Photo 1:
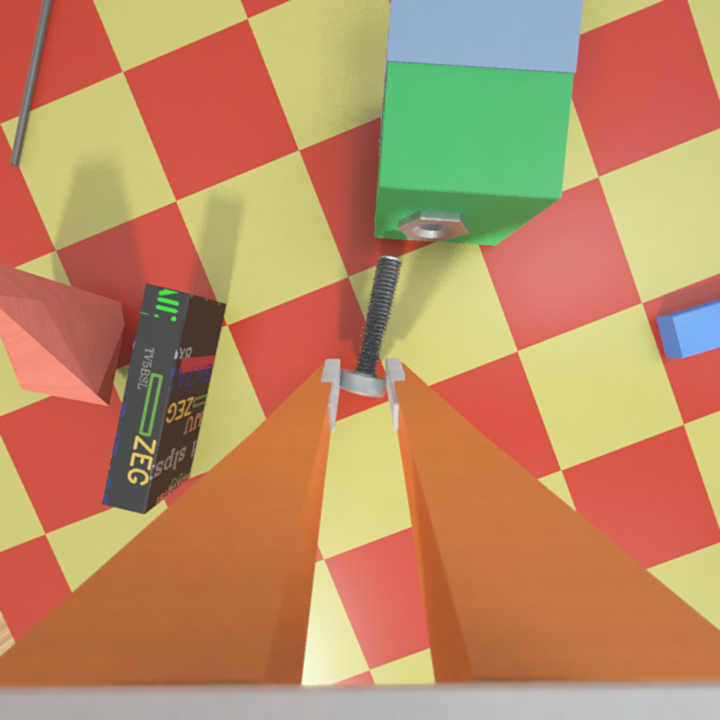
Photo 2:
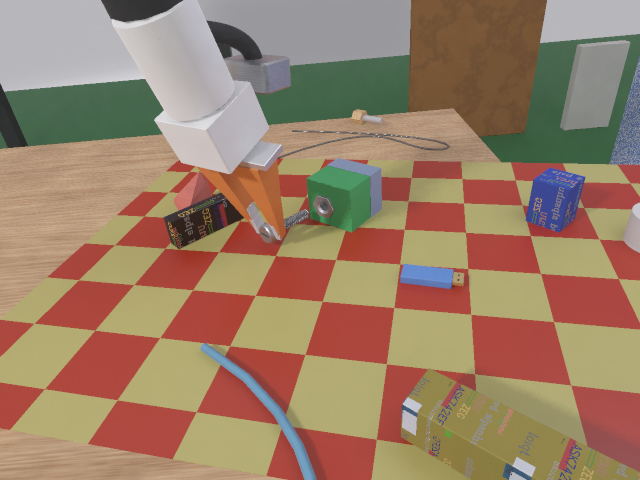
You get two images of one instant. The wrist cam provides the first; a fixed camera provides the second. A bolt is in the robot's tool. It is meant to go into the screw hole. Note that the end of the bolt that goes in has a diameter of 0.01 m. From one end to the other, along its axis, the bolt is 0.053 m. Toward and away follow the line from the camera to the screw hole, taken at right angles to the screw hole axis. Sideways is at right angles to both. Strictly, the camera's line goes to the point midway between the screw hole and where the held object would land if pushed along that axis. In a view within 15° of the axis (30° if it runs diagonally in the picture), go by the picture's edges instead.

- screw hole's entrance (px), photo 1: [432, 231]
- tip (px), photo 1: [390, 259]
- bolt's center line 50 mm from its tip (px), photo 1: [363, 384]
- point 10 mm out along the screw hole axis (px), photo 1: [430, 258]
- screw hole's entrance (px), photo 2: [322, 207]
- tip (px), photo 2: [306, 213]
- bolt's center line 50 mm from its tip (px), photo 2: [267, 233]
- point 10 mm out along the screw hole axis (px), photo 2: [316, 211]
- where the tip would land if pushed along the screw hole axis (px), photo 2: [312, 209]
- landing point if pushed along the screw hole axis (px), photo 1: [392, 234]
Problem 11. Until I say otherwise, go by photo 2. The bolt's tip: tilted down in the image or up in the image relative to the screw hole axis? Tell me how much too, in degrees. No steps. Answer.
down, 6°
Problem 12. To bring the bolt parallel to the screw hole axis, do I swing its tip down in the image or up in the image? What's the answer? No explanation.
up
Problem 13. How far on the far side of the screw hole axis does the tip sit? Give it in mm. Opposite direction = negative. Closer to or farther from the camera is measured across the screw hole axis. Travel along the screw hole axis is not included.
15.1
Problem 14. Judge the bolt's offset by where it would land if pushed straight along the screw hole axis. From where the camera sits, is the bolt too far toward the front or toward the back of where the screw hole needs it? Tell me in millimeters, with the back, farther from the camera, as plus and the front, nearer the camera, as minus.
+15.1 mm
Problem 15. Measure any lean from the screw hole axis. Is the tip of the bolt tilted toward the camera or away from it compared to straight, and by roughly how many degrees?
Toward the camera, 6°
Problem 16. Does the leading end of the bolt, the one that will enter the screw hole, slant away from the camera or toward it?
toward
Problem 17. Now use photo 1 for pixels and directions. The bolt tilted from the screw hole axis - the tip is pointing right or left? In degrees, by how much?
right, 8°
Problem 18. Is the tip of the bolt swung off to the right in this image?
Yes.
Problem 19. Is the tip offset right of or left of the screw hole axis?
left
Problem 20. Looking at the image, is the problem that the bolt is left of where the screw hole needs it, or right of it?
It's left of it.
